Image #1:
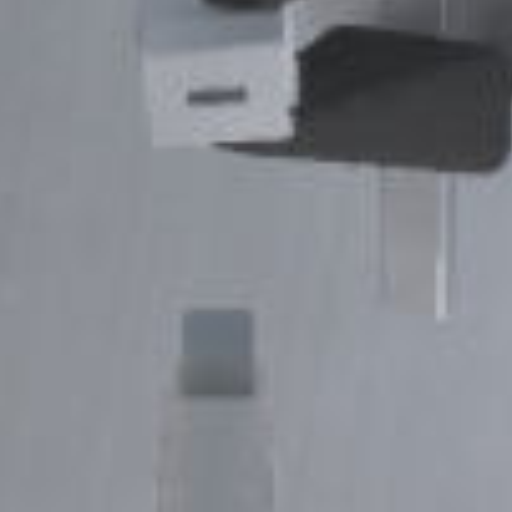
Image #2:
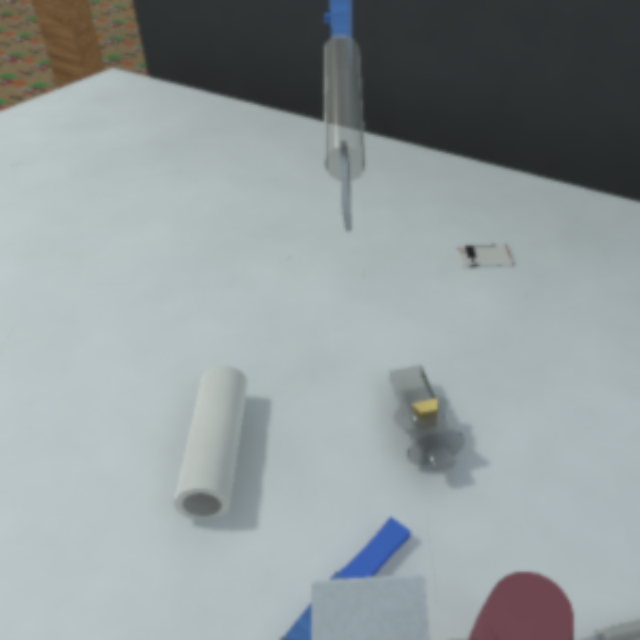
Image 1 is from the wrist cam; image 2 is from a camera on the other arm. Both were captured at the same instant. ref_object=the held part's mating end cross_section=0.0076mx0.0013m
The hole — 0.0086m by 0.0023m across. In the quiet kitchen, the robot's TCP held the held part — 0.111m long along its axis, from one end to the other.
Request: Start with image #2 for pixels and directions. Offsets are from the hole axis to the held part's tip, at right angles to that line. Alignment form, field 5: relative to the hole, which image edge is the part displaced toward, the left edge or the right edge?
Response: Left edge

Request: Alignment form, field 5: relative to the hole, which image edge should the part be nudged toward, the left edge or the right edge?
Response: Right edge
